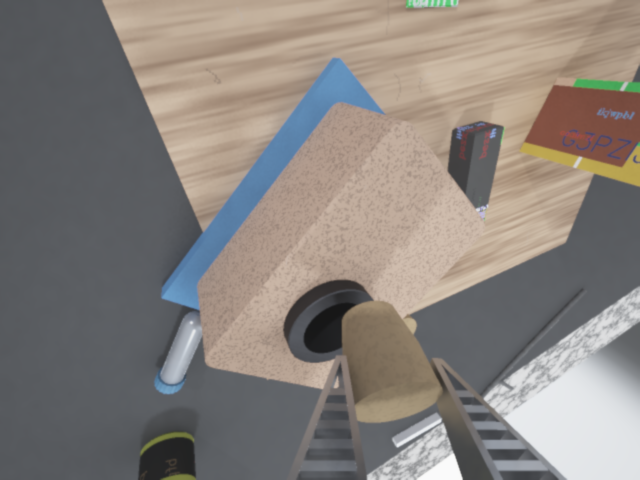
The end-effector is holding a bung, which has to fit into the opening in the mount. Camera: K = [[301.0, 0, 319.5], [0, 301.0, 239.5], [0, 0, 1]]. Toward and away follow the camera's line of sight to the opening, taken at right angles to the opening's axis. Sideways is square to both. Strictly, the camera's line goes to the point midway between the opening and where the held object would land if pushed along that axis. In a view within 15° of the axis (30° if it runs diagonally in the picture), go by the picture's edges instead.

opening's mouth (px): (335, 329)
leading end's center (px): (368, 317)
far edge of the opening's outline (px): (346, 344)
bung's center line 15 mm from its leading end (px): (381, 358)
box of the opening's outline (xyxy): [303, 302, 364, 353]
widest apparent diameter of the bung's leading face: 55 px
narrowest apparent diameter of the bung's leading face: 30 px
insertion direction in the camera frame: [-0.39, -0.49, 0.78]
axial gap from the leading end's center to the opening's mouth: 7.6 mm
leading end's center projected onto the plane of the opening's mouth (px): (358, 303)
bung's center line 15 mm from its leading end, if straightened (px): (393, 351)
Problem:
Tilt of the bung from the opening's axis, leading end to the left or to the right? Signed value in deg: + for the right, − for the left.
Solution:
+16
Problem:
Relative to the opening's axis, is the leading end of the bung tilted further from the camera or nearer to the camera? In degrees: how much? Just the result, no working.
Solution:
nearer, 2°
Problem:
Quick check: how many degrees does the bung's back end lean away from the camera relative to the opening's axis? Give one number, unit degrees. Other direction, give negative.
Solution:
+2
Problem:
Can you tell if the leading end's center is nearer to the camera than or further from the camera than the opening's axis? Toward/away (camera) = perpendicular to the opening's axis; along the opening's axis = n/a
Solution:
nearer
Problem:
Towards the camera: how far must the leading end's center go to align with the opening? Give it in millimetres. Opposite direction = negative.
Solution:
-4.7
